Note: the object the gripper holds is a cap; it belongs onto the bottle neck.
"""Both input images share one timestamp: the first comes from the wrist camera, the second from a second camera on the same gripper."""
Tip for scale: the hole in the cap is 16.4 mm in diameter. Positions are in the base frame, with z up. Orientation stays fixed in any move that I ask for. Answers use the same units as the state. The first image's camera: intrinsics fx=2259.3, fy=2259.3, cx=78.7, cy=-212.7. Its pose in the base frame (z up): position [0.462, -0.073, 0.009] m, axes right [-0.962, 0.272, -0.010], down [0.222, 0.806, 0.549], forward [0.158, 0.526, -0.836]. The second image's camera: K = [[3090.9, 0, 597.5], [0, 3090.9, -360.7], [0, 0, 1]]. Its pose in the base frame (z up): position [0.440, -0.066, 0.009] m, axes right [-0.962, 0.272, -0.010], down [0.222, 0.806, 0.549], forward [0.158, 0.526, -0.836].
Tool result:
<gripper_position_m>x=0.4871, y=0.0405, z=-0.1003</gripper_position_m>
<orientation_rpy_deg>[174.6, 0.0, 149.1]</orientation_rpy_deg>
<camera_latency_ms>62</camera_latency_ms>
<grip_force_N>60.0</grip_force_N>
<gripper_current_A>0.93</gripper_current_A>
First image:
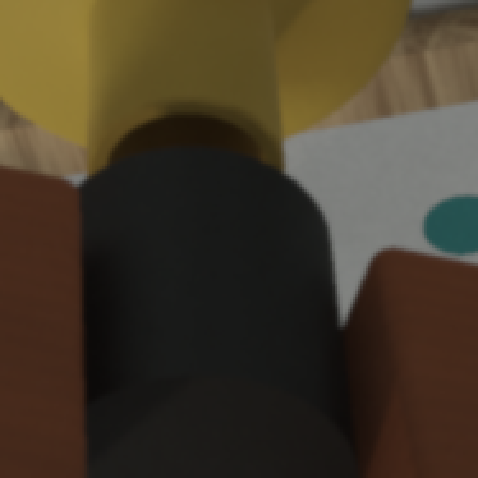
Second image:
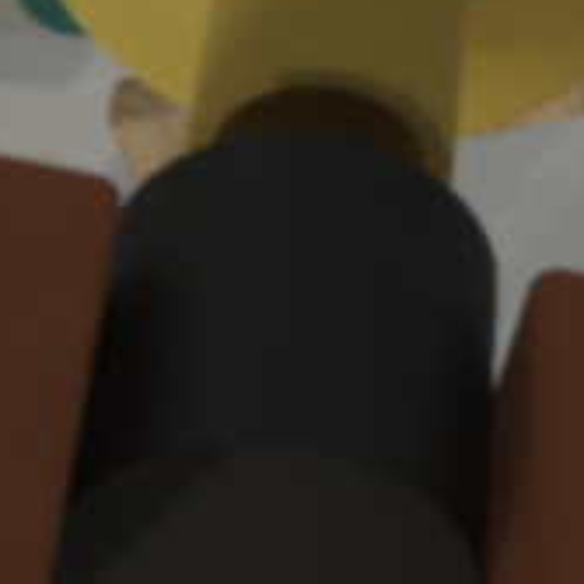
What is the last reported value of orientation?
[174.6, 0.0, 149.1]
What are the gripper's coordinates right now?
x=0.4871, y=0.0405, z=-0.1003
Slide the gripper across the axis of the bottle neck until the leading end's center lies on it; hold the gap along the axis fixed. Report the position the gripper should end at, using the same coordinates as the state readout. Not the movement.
x=0.4870, y=0.0406, z=-0.1003
